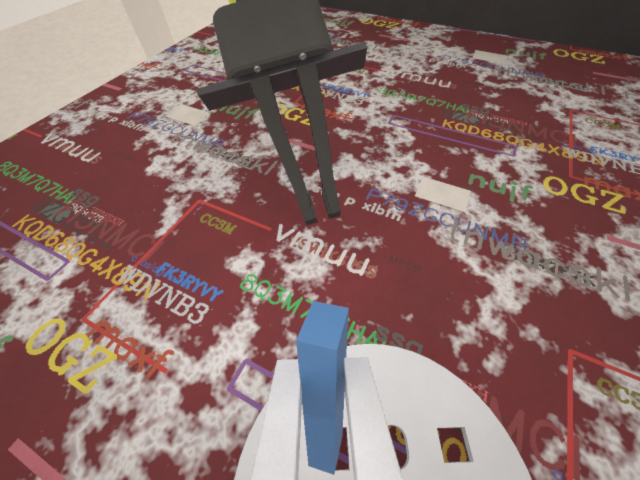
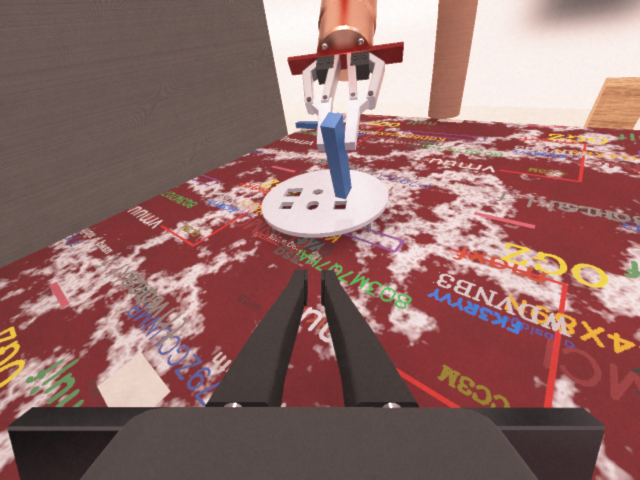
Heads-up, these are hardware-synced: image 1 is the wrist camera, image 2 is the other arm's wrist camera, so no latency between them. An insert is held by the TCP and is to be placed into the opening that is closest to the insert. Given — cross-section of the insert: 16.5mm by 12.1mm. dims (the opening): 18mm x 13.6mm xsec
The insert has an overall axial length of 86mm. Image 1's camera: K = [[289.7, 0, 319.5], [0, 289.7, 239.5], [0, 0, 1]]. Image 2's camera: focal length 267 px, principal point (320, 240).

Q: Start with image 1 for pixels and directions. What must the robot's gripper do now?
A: Swing the insert's back end 22 degrees toward the bottom of the picture, pivoting on its tip. Twist it 17 degrees anticlockwise, as seen from its back end. Move the insert 4.7 mm to the right. Then guide it straight in.

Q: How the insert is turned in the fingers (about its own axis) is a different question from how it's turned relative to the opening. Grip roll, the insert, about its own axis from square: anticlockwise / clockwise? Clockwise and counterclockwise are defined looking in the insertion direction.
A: Clockwise

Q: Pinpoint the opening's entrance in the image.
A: (335, 448)

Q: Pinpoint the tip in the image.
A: (326, 450)

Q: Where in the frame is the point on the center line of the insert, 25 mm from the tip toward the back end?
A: (325, 423)

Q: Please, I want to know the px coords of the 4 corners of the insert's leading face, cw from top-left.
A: (318, 427), (342, 435), (334, 475), (308, 466)

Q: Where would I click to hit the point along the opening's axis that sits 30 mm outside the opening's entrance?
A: (337, 449)

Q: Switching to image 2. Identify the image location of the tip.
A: (343, 192)

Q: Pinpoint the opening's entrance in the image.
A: (340, 205)

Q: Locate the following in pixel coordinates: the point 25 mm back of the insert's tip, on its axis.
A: (340, 175)

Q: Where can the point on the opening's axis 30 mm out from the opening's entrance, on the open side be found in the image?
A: (337, 179)

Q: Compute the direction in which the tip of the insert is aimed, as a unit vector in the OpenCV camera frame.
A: [0.18, 0.49, 0.85]

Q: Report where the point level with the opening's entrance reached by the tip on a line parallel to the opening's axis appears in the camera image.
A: (344, 204)

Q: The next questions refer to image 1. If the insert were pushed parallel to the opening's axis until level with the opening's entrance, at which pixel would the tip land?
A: (325, 449)
